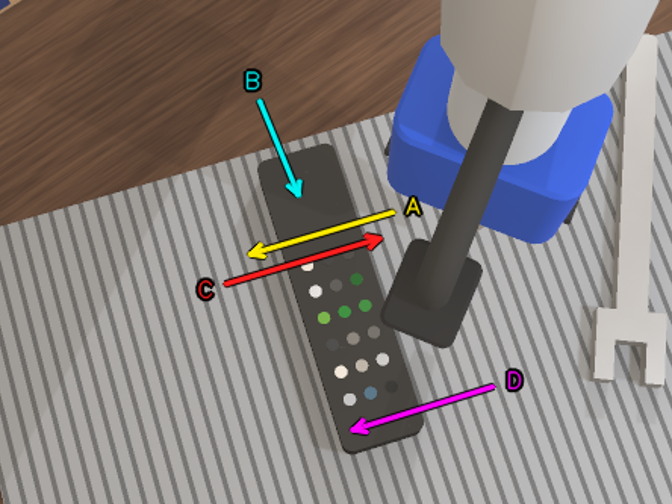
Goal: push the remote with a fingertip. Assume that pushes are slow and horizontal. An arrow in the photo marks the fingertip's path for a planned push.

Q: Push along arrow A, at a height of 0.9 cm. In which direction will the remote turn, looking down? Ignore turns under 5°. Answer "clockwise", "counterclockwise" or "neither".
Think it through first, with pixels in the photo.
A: The push goes from [393, 212] to [250, 254].
In the photo, it goes mostly left.
The center of mass is at [338, 296].
The push's line passes above the center of mass.
Pushing left, above the center of mass, turns it counterclockwise.
Answer: counterclockwise
